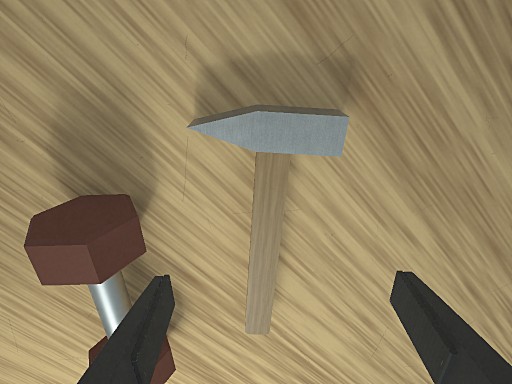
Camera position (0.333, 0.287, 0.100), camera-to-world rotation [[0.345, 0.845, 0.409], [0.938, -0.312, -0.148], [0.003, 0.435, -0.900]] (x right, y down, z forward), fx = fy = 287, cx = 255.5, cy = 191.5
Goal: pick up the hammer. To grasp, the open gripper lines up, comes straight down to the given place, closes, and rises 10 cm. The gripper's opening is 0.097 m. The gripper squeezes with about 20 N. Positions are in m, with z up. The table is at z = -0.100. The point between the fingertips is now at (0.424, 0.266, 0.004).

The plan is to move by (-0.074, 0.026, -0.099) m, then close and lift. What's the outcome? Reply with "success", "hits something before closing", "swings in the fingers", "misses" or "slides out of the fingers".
misses

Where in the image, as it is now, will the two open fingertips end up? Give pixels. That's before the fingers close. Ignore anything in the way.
(195, 80) and (348, 77)
